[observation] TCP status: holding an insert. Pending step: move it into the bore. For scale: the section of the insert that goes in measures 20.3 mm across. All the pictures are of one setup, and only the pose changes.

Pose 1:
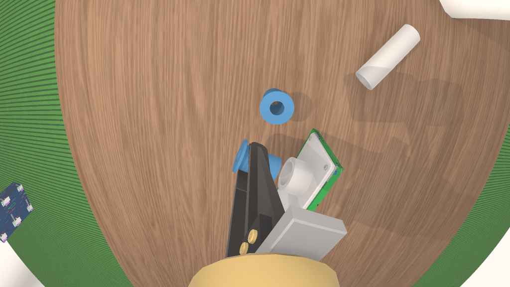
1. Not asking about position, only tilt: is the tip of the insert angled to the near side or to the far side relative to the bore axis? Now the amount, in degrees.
0°
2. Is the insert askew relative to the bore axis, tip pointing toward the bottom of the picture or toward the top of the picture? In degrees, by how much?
0°
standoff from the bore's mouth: 9 mm

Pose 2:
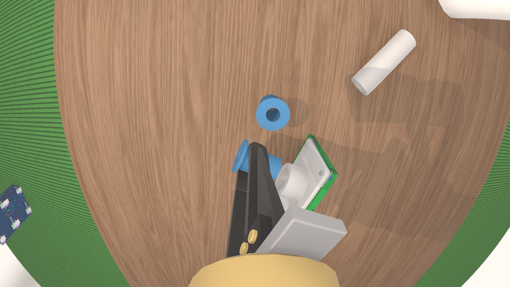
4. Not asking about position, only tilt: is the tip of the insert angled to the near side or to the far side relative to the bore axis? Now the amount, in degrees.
1° to the far side
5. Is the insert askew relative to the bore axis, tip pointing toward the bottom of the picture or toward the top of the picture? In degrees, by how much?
1° down
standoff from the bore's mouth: 9 mm

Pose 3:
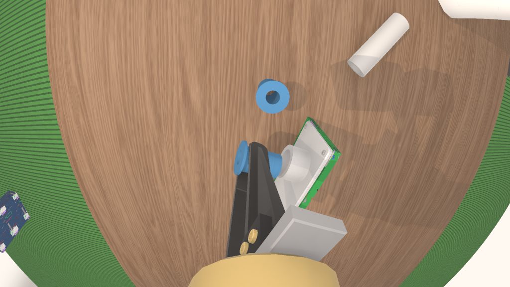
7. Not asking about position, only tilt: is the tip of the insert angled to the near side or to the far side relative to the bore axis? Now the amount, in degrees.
4° to the far side
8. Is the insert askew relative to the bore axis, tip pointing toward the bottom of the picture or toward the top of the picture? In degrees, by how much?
4° up
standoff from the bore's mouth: 6 mm

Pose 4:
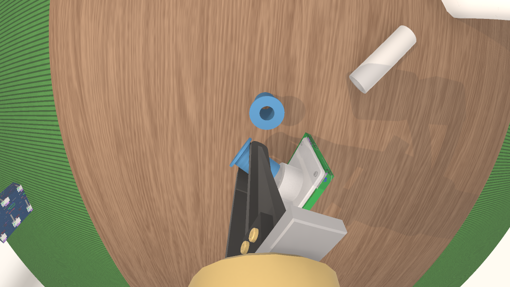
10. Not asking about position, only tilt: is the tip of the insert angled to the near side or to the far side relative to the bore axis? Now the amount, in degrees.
4° to the near side
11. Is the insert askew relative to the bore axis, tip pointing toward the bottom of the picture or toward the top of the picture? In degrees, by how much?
15° down
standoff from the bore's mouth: 5 mm

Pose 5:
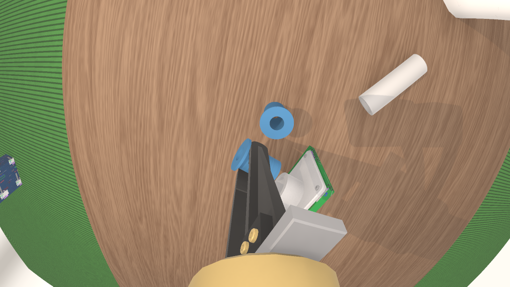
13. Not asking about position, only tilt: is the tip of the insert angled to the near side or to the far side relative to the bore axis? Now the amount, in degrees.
5° to the far side
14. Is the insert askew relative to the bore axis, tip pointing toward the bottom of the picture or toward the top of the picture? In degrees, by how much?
0°
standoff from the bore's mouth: 10 mm

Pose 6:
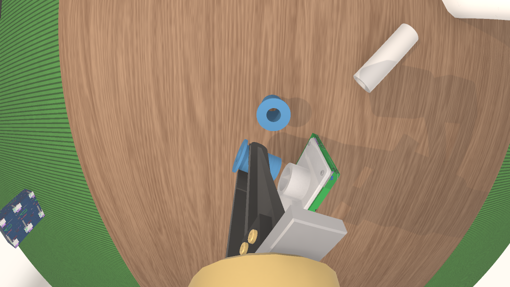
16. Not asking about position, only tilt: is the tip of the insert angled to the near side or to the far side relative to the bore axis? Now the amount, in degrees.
3° to the far side
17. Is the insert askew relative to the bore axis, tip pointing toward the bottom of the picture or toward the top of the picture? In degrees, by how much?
1° down
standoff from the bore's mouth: 10 mm

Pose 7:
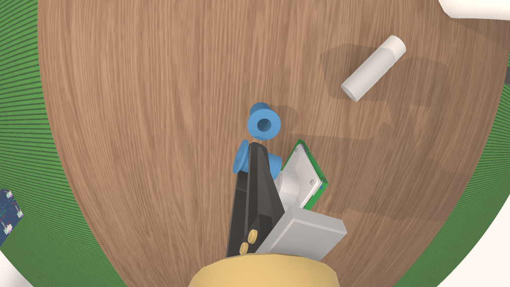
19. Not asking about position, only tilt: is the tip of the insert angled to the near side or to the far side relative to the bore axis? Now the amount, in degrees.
0°
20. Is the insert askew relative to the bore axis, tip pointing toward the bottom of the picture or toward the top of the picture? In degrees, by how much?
0°
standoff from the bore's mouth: 7 mm

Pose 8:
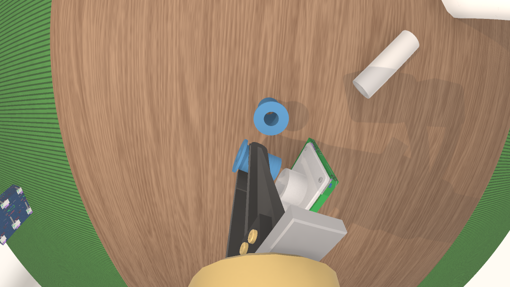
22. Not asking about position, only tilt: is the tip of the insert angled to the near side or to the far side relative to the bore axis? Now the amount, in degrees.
0°
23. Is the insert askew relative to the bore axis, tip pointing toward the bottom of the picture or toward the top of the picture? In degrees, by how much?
0°
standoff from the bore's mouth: 8 mm
